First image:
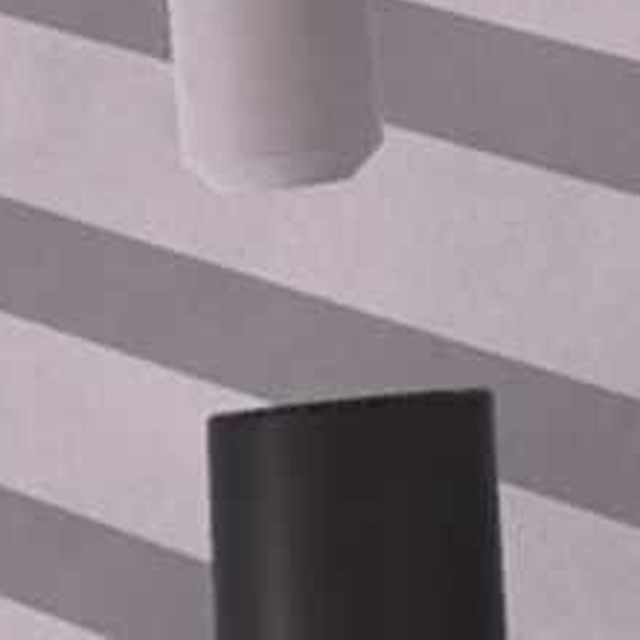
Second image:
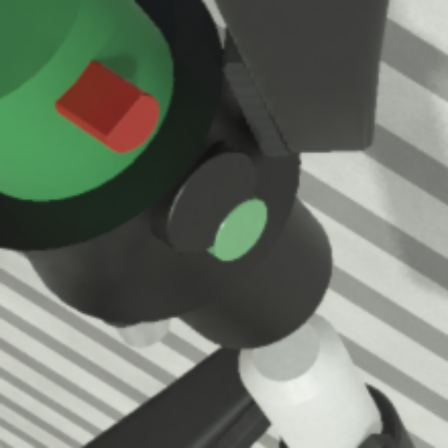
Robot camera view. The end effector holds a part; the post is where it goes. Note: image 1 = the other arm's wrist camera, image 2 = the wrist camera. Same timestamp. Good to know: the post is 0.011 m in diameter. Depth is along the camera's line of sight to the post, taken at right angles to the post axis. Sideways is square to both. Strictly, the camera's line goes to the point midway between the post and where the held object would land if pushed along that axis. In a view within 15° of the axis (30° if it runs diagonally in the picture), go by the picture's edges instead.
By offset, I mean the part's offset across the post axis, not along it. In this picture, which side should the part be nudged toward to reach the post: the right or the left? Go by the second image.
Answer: It should be nudged toward the left.
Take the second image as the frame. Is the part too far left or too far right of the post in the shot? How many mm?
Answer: Right, 1.4 mm
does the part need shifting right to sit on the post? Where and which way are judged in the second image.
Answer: no
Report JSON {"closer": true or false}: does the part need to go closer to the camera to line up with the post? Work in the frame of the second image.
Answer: {"closer": true}
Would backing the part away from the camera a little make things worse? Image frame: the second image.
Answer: Yes
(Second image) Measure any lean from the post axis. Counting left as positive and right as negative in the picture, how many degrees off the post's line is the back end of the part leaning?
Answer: 8°
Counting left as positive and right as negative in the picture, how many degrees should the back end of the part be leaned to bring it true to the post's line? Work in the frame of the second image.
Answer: -8°
